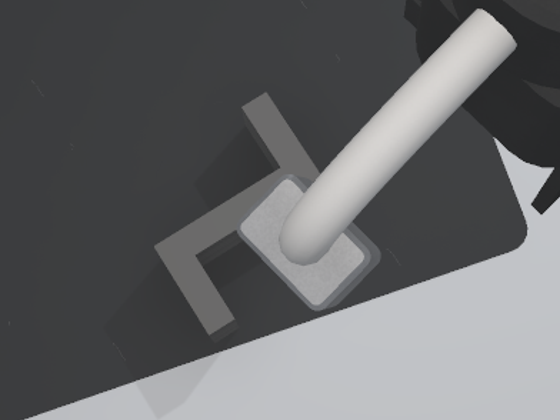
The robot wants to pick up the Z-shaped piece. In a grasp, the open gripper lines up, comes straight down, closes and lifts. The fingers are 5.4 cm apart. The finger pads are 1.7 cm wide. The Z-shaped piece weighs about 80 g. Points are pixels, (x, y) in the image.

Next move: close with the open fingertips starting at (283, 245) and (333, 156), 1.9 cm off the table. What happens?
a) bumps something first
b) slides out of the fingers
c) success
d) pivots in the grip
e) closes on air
b
